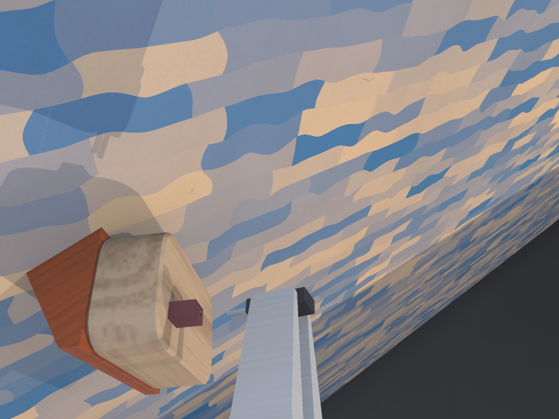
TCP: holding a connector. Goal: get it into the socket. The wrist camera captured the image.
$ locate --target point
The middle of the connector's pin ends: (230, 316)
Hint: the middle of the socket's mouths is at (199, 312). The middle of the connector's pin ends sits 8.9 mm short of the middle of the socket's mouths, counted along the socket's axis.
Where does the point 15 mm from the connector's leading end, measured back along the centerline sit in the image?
(275, 307)

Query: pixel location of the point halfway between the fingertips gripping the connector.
(280, 300)

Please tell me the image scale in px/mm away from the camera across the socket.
0.8

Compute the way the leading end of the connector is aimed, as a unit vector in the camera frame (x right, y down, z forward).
[-0.92, 0.25, 0.30]

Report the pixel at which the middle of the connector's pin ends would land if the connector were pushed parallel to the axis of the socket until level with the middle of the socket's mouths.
(201, 319)

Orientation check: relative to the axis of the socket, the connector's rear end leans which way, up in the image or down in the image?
Up

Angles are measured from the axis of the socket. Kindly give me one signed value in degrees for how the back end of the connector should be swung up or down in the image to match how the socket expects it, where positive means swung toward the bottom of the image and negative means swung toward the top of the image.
+5°

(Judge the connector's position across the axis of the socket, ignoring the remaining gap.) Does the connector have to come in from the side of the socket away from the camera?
Yes

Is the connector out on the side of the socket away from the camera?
Yes

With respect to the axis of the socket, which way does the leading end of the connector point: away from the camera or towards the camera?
Away

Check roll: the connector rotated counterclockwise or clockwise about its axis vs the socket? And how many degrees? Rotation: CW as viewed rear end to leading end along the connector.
Unclear from this view: probably between 14 deg clockwise and 17 deg counterclockwise. A closer look or another angle would help.

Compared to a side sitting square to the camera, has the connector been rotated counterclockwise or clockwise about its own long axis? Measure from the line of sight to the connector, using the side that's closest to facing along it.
Clockwise
